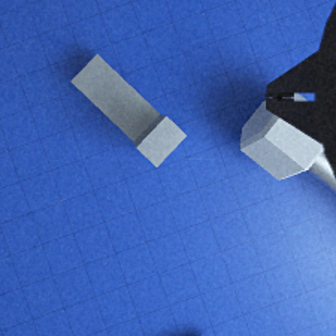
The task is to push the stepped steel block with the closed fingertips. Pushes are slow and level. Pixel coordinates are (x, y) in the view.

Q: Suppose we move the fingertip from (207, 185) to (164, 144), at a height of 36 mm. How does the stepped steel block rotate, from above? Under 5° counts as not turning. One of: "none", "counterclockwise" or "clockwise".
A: none
